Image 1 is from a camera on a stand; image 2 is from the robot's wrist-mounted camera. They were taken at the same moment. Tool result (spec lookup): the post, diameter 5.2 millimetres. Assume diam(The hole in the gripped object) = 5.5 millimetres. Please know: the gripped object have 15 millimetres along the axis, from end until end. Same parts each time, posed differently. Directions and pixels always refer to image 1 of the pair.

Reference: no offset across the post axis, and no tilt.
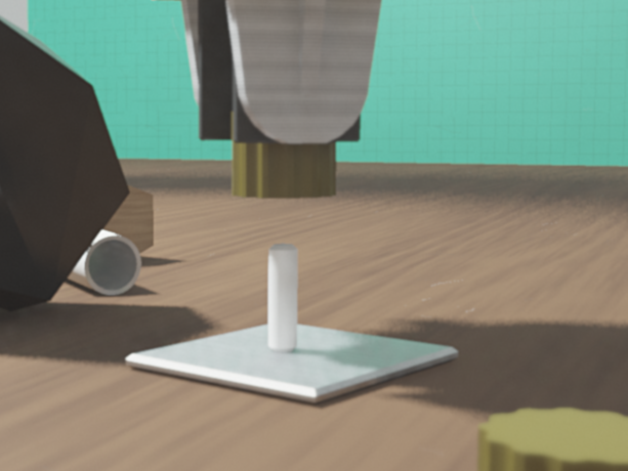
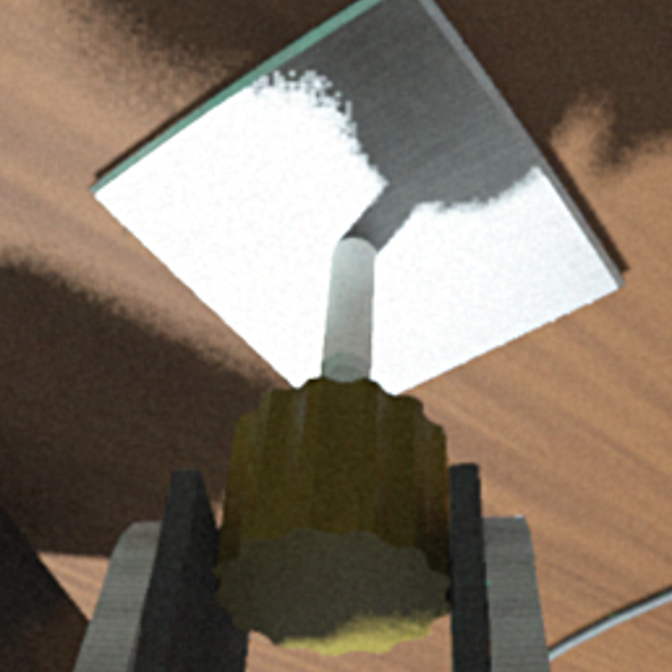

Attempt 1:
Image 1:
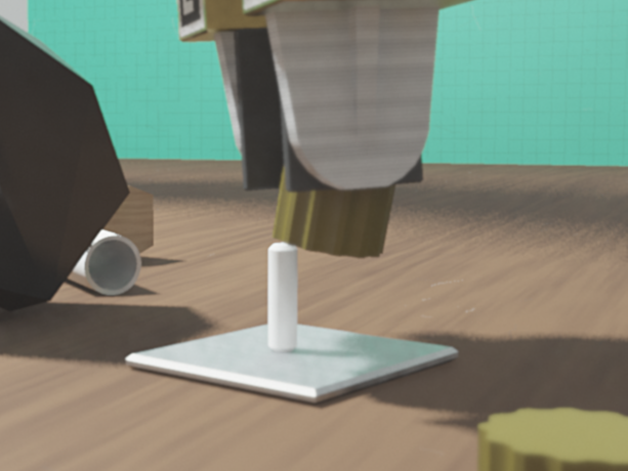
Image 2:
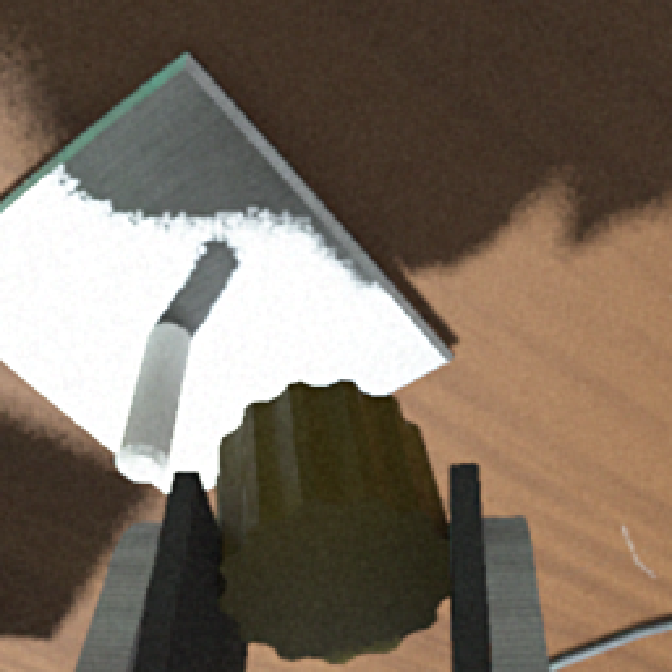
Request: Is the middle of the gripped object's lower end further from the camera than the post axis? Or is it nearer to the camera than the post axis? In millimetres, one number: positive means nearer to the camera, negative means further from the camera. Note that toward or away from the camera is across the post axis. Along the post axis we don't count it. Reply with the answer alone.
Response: 15.6

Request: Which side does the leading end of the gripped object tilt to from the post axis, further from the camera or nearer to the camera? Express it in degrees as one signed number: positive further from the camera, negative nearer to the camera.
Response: 4
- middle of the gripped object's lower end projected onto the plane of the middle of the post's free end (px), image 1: [326, 254]

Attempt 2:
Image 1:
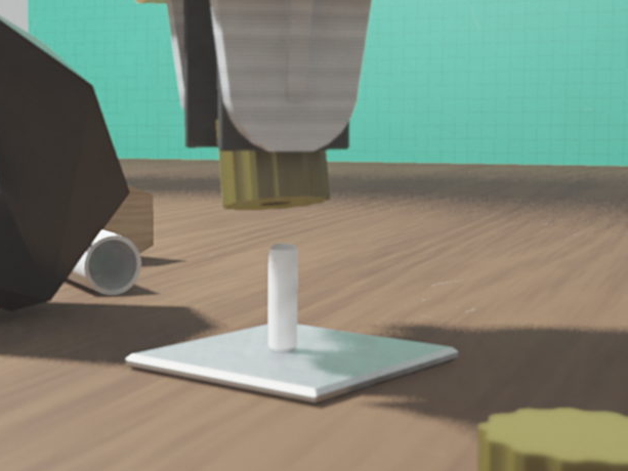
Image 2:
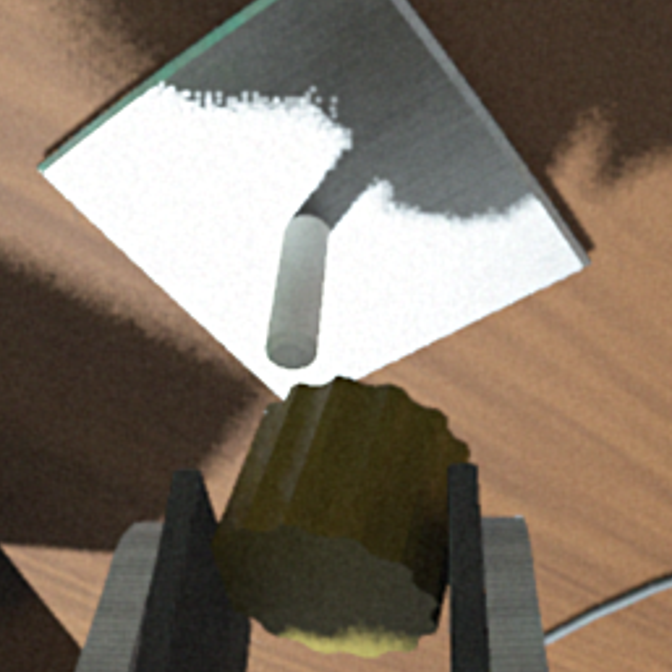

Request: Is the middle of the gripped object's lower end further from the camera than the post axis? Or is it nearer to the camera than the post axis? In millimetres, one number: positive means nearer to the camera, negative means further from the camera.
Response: 7.8

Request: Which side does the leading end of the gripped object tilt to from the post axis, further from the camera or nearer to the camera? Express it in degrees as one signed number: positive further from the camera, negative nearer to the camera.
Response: -11
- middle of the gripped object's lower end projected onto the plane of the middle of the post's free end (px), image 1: [275, 249]

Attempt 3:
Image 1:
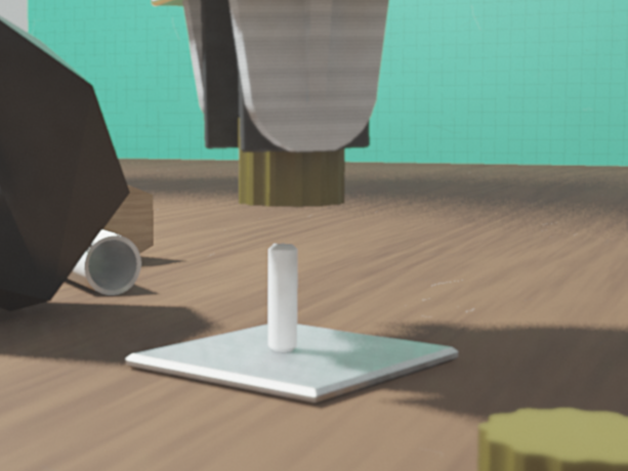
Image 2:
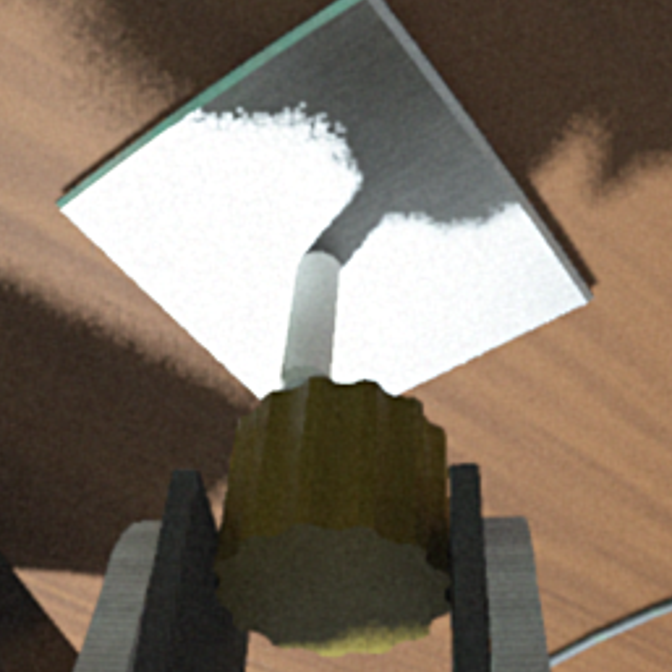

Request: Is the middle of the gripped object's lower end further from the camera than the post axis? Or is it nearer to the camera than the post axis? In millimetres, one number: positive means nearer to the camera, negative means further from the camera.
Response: 3.7

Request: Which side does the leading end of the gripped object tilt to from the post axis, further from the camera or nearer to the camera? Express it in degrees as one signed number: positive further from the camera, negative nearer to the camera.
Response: 0
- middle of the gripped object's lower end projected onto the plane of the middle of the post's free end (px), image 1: [291, 246]

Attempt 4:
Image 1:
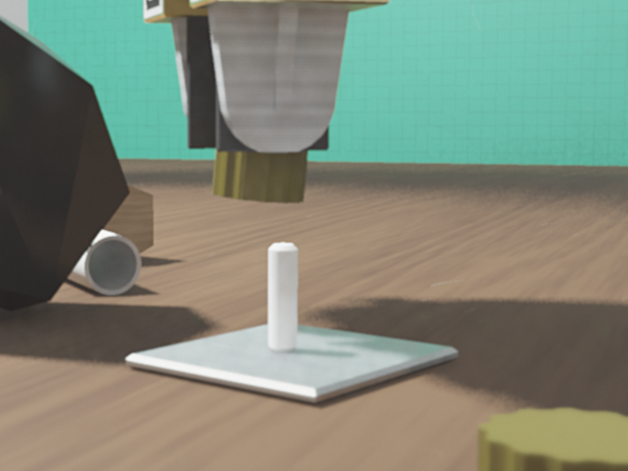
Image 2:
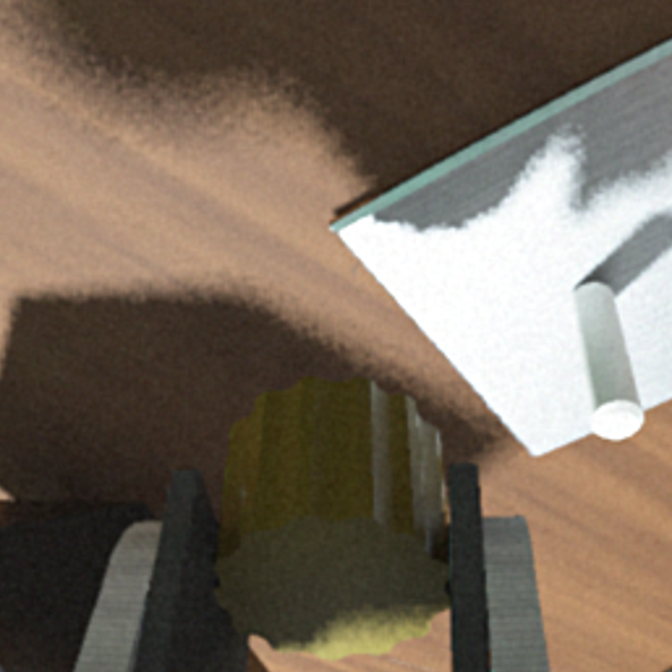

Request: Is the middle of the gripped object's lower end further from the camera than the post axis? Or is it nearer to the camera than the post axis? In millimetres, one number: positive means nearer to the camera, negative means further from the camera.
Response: -27.0

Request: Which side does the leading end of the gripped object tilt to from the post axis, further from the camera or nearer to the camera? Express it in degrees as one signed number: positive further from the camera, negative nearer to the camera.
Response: 1
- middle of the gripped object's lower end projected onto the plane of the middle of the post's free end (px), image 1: [257, 229]
